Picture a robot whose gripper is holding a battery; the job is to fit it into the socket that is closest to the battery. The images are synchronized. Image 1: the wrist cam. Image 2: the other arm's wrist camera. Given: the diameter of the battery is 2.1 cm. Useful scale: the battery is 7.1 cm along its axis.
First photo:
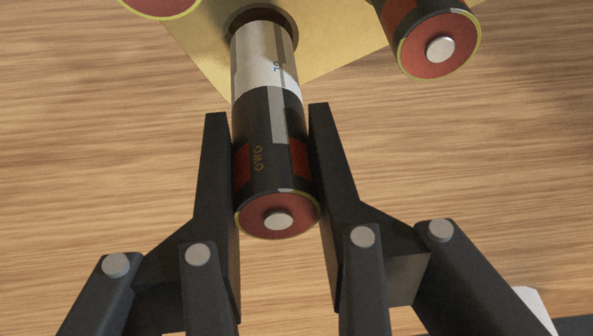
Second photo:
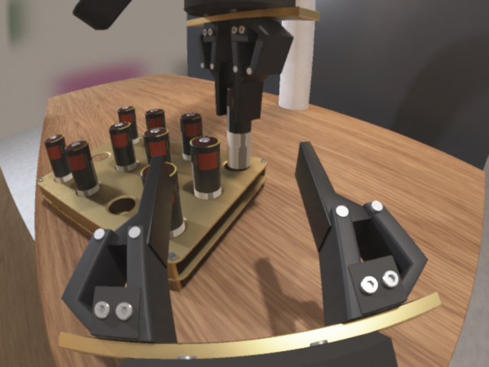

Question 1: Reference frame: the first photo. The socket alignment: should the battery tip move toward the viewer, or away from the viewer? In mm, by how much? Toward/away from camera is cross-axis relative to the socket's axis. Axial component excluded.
toward, 3.4 mm
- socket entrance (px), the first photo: [260, 38]
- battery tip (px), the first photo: [261, 47]
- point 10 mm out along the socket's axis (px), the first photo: [262, 56]
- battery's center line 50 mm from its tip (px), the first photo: [272, 156]
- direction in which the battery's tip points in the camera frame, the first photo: [-0.11, -0.75, 0.65]
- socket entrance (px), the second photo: [236, 165]
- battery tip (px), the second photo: [238, 164]
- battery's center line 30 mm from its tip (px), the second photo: [239, 133]
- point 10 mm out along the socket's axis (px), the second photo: [236, 155]
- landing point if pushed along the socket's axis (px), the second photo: [238, 164]
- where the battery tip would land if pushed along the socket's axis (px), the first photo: [261, 47]

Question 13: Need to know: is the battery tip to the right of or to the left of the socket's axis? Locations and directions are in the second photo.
right

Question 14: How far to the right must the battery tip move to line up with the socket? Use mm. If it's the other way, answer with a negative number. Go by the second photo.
-2.7
